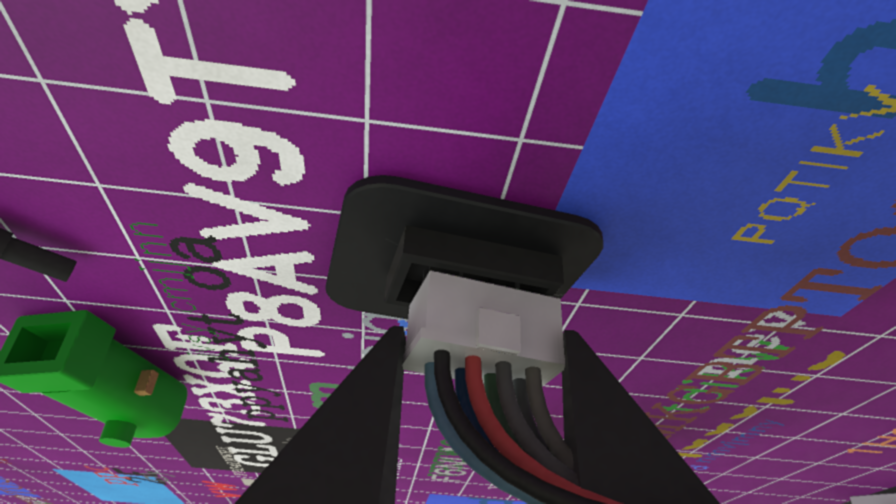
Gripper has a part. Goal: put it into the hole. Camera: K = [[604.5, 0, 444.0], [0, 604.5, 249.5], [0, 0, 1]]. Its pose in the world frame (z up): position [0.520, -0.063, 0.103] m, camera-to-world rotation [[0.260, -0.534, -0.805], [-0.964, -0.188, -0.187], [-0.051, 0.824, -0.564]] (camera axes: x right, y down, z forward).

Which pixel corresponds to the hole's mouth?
[470, 294]

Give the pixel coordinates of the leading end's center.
[483, 301]

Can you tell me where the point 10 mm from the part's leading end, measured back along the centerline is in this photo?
[482, 346]

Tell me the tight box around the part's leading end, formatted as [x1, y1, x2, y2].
[409, 269, 560, 328]

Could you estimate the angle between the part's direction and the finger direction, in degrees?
0.0

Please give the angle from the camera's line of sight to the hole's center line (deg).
59.8

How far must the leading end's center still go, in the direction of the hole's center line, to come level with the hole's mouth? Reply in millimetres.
0.9 mm

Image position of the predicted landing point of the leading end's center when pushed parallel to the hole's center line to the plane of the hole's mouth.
[483, 297]

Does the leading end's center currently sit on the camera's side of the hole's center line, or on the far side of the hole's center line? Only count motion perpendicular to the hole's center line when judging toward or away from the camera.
Far side

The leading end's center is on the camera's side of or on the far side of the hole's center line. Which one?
Far side

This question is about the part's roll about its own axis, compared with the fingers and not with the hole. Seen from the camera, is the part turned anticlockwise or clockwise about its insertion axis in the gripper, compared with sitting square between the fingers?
Clockwise

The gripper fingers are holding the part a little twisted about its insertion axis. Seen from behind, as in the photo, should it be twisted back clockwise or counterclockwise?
Counterclockwise

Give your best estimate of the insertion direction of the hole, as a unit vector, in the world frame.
[0.00, 0.00, -1.00]

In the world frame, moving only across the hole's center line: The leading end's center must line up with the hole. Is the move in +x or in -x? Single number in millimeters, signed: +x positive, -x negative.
0.1

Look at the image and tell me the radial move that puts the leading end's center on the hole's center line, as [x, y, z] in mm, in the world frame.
[0.1, 2.8, 0.0]

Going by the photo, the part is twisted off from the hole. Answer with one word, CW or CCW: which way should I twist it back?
CCW

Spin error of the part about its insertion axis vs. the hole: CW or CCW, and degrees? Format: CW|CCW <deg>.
CW 3.0

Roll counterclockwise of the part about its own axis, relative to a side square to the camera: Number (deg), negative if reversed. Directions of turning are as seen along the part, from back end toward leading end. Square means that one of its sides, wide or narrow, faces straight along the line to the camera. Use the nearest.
-20.7

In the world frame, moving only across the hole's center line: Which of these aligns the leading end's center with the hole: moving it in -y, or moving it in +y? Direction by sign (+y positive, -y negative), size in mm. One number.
2.8

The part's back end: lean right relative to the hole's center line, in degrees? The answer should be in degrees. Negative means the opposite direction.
0.0

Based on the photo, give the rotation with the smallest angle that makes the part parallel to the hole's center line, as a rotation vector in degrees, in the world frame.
[0, 0, 0]
